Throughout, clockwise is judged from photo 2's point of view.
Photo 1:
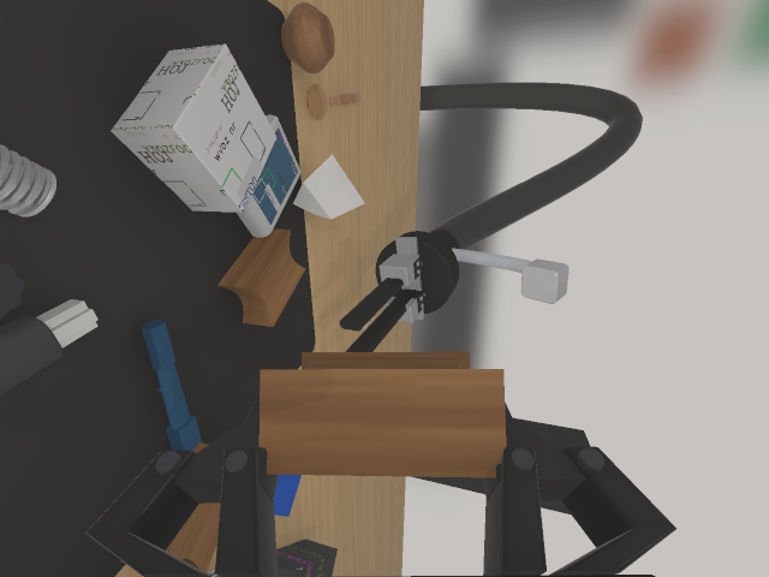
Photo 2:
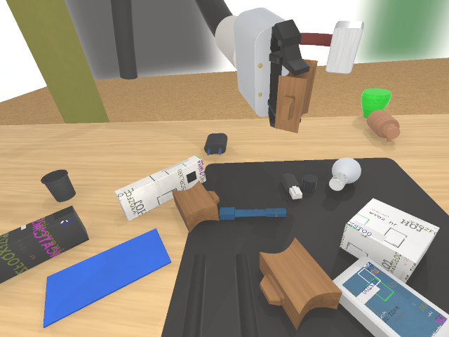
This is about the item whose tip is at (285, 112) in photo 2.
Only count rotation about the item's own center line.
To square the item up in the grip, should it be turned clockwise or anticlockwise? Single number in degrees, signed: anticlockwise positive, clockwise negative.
0
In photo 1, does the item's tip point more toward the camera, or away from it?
Away
